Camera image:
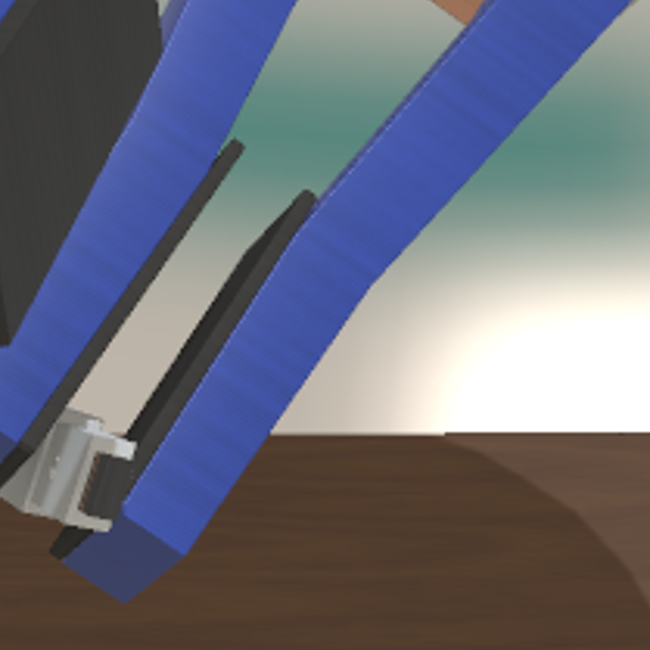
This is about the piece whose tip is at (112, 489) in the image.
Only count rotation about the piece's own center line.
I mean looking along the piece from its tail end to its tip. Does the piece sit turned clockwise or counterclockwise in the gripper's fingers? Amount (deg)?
19 degrees clockwise
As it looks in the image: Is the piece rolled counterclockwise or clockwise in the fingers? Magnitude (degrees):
19 degrees counterclockwise
